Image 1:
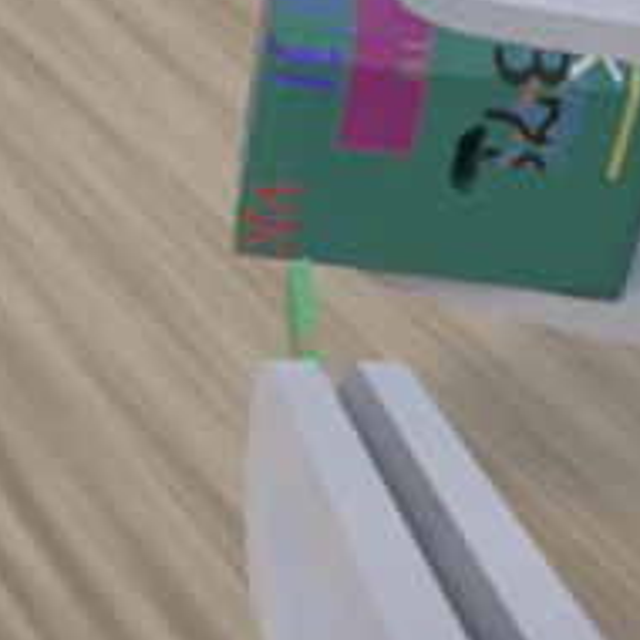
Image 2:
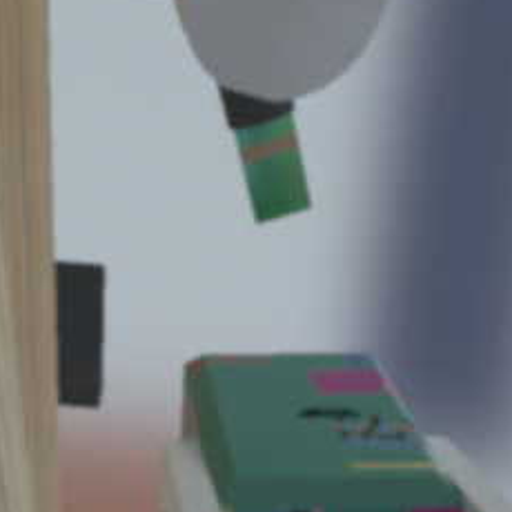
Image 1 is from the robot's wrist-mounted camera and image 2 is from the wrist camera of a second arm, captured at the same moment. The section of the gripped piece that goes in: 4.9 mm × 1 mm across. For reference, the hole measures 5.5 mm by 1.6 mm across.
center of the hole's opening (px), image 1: (466, 161)
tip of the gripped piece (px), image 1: (294, 281)
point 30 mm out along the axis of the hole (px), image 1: (502, 423)
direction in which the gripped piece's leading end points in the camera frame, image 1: [0.02, -0.80, 0.60]
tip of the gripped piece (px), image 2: (283, 214)
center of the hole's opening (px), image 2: (326, 412)
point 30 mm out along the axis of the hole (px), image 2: (363, 27)
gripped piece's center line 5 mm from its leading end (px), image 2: (271, 160)
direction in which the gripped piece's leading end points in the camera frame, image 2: [0.30, 0.78, 0.55]
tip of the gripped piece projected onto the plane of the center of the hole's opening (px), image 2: (272, 360)
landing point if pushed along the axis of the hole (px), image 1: (295, 178)
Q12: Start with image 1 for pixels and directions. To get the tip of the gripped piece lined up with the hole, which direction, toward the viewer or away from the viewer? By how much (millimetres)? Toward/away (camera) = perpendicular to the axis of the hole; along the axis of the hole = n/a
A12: 0 mm
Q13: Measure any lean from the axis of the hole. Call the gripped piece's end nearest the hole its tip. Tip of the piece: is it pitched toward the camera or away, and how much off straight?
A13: Toward, 18.3°
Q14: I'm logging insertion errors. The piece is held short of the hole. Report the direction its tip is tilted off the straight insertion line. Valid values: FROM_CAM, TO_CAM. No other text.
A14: TO_CAM
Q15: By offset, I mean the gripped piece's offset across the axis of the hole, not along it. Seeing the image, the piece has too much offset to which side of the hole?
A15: The left
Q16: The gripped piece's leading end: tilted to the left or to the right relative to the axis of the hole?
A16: left
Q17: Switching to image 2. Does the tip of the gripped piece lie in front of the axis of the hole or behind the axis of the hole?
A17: behind
